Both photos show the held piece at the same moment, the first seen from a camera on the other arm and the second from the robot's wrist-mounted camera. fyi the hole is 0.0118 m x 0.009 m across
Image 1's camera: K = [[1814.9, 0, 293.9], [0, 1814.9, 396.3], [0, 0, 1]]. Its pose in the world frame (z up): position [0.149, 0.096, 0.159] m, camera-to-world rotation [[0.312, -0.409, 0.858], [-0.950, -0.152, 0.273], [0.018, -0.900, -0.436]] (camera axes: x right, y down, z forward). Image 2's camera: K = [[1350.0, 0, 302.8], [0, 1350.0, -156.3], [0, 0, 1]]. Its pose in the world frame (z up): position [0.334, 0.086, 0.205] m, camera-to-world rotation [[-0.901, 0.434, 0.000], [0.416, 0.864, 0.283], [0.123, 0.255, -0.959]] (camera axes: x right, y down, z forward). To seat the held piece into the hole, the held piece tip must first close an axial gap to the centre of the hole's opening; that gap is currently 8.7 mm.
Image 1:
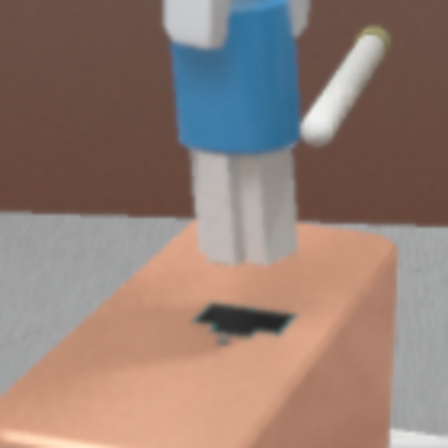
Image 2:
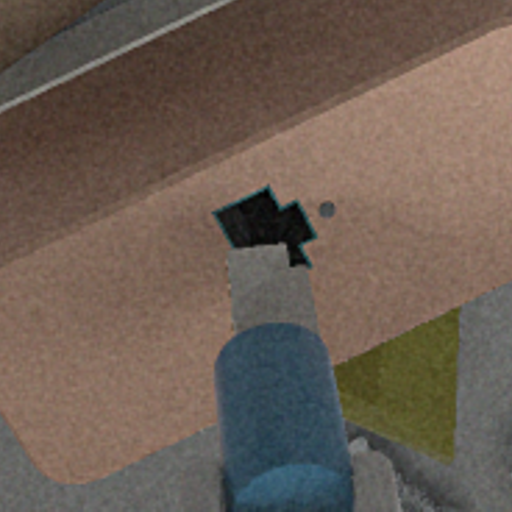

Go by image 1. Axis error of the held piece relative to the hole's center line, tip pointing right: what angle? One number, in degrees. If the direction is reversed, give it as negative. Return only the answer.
5
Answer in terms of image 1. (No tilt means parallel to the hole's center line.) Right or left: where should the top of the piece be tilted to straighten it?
right
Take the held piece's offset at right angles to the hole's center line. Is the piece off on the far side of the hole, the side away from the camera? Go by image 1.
Yes
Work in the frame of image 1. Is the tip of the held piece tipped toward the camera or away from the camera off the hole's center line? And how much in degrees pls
toward, 4°
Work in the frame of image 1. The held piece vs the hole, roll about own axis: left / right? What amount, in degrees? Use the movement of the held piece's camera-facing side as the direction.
left, 21°
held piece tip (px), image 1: x=248, y=253
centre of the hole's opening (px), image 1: x=244, y=318
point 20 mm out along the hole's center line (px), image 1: x=245, y=175
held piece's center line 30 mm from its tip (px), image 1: x=231, y=25
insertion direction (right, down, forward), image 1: [-0.02, 0.90, 0.44]
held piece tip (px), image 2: x=258, y=287
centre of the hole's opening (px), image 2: x=263, y=240
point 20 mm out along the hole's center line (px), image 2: x=281, y=342
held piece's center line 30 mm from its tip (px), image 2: x=290, y=504
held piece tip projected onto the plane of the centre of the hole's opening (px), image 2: x=252, y=245
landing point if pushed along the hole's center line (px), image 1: x=248, y=314
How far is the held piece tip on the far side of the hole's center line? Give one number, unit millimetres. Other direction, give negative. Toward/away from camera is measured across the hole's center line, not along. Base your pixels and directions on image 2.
0.5
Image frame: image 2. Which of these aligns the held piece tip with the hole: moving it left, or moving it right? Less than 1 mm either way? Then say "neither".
right
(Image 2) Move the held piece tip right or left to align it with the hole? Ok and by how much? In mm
right, 1.4 mm
